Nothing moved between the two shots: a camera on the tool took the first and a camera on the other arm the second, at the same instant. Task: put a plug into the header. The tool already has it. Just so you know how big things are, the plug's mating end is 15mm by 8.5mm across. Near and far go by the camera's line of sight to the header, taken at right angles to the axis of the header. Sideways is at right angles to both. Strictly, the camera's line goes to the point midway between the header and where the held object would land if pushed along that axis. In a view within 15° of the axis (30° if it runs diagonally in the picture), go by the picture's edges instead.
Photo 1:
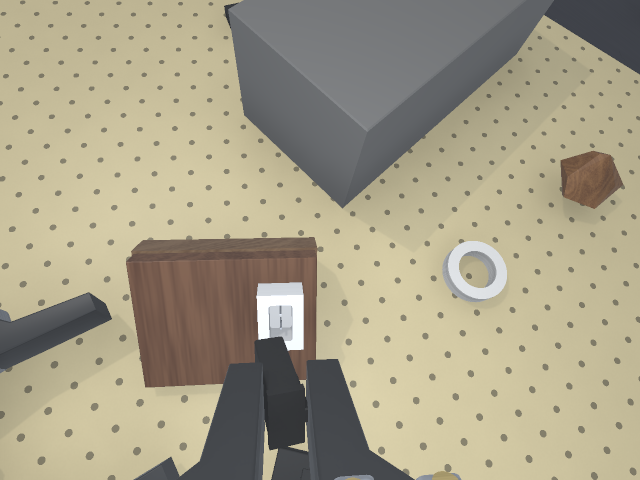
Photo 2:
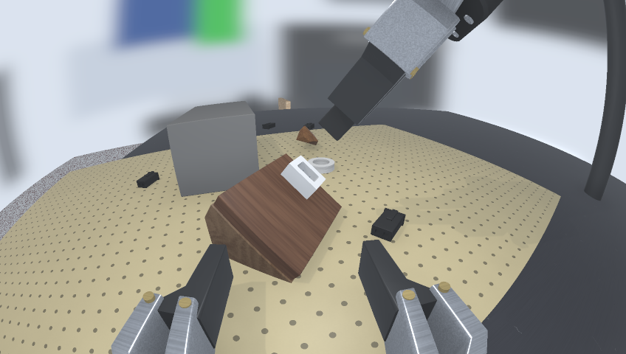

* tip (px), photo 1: (269, 359)
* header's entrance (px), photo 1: (280, 323)
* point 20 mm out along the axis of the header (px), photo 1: (280, 355)
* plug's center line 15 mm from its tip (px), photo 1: (279, 393)
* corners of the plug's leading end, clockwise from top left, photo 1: (253, 339), (282, 335), (283, 377), (255, 382)
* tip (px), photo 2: (328, 131)
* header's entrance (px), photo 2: (308, 171)
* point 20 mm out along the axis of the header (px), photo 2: (327, 150)
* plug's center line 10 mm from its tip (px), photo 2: (340, 119)
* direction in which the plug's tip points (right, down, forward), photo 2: [-0.65, 0.66, 0.36]
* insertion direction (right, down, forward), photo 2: [-0.58, 0.62, 0.54]
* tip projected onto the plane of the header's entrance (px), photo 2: (298, 166)
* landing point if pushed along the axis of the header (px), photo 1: (271, 308)

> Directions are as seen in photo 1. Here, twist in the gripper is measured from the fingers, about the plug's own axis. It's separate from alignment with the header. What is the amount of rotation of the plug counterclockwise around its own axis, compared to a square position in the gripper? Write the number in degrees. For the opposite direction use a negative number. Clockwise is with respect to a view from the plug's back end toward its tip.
0

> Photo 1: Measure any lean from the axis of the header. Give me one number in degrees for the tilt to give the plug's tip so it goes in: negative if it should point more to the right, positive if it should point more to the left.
-11°

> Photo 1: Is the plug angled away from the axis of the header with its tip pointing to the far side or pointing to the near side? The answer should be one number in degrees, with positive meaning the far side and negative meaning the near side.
-1

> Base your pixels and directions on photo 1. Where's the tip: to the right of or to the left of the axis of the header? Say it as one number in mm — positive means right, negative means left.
-3.6

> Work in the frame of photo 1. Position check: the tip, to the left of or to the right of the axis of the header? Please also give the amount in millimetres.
3.6 mm left

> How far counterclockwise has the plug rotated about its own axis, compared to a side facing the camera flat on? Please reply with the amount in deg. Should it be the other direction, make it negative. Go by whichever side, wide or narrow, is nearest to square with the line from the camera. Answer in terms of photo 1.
-12

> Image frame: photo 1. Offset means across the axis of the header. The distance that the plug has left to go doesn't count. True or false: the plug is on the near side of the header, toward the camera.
True

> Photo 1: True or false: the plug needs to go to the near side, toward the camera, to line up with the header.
False
